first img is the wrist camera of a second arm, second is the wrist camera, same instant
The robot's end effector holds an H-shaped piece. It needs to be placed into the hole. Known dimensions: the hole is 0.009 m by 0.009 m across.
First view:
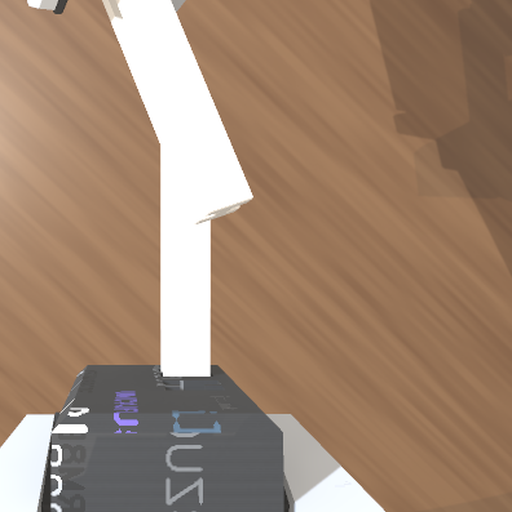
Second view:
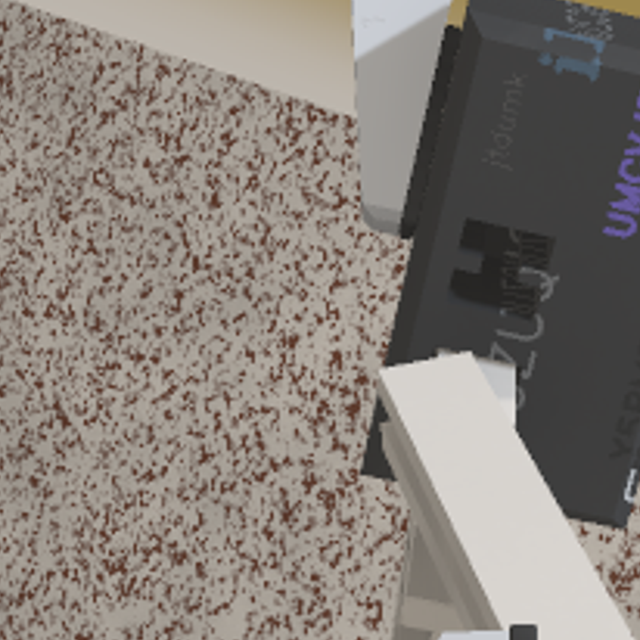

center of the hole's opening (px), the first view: (192, 385)
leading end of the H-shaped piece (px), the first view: (223, 212)
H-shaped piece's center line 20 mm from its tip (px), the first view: (176, 100)
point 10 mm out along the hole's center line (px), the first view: (192, 320)
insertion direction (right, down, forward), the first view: [0.00, 1.00, -0.04]
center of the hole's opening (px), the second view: (500, 270)
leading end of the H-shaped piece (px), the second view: (425, 398)
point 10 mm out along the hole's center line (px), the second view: (498, 307)
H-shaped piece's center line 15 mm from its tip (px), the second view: (480, 505)
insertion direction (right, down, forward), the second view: [-0.02, -0.30, 0.95]
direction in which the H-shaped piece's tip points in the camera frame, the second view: [-0.35, -0.45, 0.82]
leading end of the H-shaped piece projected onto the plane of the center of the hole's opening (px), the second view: (441, 285)
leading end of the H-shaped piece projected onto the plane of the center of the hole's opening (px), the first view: (223, 382)
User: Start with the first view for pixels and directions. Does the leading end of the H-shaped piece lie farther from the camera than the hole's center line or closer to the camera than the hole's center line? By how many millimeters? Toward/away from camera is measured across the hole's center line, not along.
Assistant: 3 mm farther
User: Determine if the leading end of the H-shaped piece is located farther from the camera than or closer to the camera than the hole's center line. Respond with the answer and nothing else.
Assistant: farther
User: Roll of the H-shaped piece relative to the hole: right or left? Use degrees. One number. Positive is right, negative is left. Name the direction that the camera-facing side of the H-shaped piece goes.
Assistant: 15.6
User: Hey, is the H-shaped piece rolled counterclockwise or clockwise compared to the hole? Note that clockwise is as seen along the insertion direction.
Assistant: counterclockwise
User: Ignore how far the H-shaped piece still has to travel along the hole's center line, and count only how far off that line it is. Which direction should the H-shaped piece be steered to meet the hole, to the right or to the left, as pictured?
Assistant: It should be steered to the left.
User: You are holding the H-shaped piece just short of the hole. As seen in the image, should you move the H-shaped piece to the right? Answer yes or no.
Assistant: No
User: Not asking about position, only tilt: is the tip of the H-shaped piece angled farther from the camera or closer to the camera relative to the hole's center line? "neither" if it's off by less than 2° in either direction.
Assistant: closer
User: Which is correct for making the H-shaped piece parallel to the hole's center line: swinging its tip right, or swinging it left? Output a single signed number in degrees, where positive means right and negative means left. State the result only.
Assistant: -21.8
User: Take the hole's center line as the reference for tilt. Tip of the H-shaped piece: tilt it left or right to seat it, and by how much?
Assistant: Left by 21.8°
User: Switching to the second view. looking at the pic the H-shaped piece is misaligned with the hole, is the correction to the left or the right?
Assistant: to the right
